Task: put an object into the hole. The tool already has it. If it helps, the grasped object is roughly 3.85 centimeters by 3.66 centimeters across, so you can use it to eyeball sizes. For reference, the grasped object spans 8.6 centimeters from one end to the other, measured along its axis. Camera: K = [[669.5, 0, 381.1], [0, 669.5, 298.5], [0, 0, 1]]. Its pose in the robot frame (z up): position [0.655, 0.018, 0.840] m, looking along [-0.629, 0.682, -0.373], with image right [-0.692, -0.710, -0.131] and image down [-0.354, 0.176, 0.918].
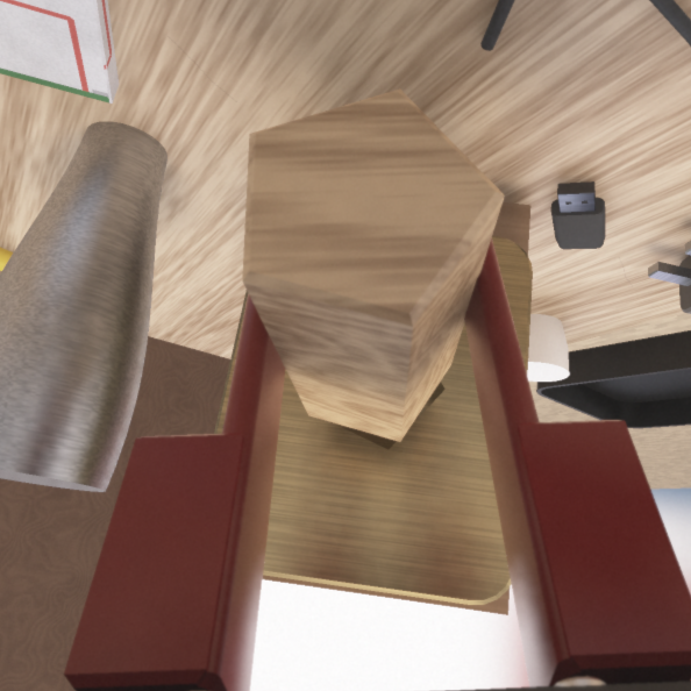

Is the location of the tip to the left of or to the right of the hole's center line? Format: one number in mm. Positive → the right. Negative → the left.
-0.4
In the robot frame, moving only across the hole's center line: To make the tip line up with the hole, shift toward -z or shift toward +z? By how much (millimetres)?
3.3 mm -z
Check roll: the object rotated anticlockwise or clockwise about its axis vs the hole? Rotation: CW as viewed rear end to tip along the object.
Anticlockwise
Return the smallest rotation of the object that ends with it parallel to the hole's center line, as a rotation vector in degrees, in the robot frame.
[0, 0, 0]
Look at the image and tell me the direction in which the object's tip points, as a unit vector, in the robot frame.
[-0.72, 0.69, 0.00]
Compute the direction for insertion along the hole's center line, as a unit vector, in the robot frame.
[-0.72, 0.69, 0.00]
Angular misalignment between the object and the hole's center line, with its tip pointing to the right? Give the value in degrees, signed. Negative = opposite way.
0
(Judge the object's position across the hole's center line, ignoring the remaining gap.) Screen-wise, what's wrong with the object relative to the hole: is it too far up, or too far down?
It's too far down on the screen.
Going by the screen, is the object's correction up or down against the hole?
The correction is up on the screen.
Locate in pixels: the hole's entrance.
[375, 380]
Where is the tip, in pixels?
[372, 368]
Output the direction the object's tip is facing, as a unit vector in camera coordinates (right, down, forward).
[0.01, 0.38, 0.93]
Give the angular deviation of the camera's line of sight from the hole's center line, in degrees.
15
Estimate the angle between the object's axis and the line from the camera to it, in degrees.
16
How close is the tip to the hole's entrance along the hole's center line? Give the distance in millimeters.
23.2 mm
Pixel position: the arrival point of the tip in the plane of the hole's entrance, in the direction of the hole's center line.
[374, 391]
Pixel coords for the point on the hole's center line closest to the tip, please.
[374, 356]
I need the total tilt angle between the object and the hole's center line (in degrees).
0
